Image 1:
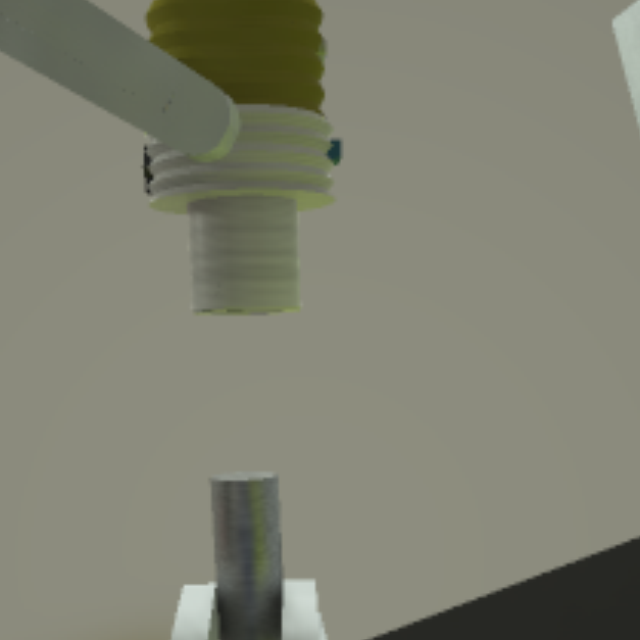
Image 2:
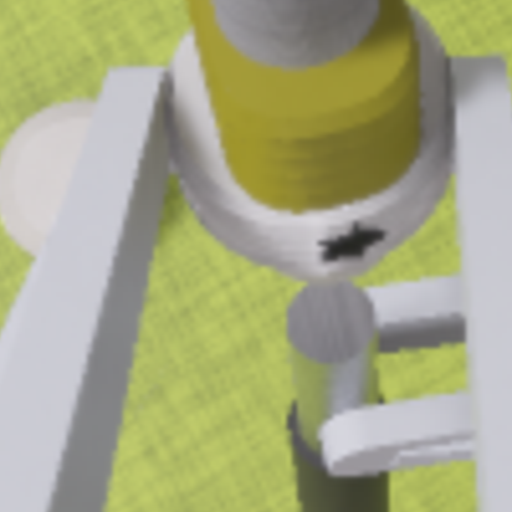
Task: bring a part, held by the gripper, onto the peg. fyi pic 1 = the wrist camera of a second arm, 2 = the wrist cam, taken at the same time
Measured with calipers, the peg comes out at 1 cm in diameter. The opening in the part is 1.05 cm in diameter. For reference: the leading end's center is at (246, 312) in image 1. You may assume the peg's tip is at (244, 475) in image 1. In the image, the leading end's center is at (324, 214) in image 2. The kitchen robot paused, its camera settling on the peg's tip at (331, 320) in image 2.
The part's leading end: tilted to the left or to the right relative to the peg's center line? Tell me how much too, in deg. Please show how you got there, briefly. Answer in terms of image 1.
Leading end at (246, 312)
30 mm back along its center line: (237, 88)
If it were straight, that would be at (235, 87)
The difference has a component of 2.1 px to the right
At about 7.31 px/mm, that's 2.1 / 7.31 = 0.3 mm
Its tail end leans asin(0.3 / 30) = 1° that way, so its leading end points to the left
=> left, 1°
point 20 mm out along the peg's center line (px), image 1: (236, 336)
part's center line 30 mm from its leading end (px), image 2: (305, 61)
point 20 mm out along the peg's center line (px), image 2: (325, 243)
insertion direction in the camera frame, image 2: [-0.03, 0.53, 0.85]
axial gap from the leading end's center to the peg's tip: 23.3 mm
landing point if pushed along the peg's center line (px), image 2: (331, 306)
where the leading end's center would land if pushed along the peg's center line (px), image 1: (255, 475)
